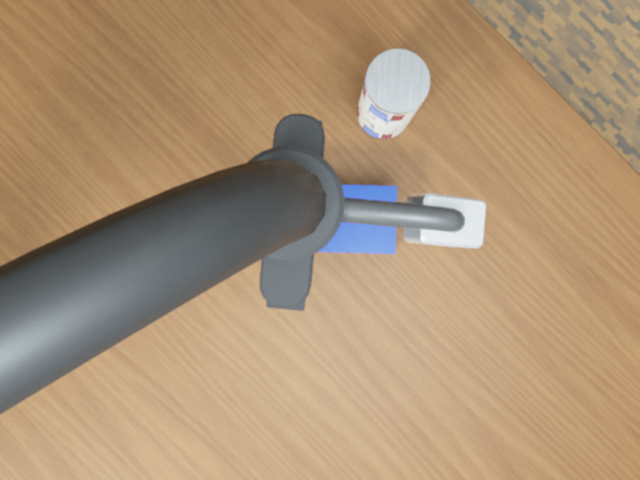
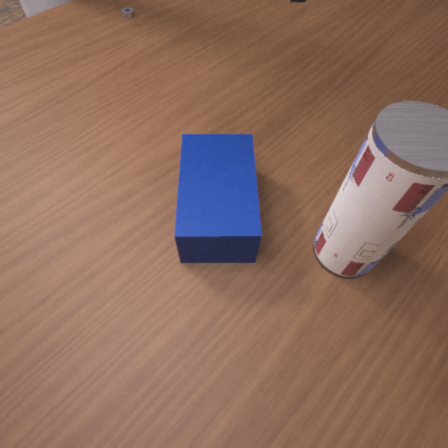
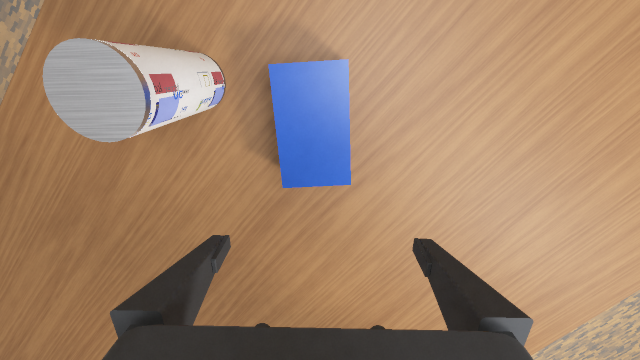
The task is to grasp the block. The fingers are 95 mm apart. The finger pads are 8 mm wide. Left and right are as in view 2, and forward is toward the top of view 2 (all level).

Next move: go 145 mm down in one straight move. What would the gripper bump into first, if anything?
Nothing
